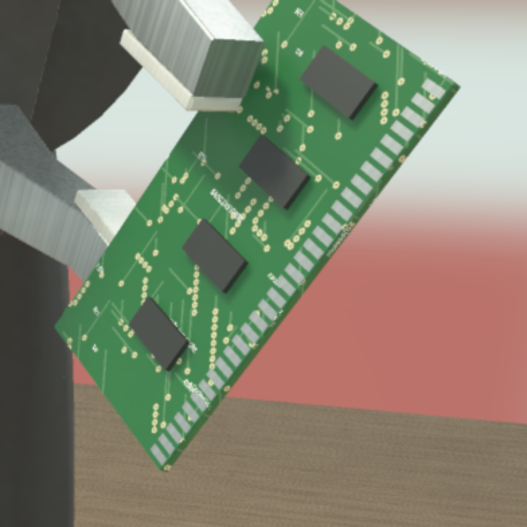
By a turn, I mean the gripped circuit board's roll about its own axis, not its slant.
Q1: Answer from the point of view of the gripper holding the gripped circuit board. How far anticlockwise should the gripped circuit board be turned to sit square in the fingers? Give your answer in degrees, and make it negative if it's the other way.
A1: -21.6

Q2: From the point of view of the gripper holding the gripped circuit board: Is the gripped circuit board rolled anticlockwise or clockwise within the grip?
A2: anticlockwise

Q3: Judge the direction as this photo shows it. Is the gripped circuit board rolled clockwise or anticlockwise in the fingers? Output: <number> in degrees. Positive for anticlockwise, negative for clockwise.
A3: -21.6

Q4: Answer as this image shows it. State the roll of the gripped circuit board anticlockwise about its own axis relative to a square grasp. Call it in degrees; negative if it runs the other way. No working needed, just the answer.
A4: -21.6
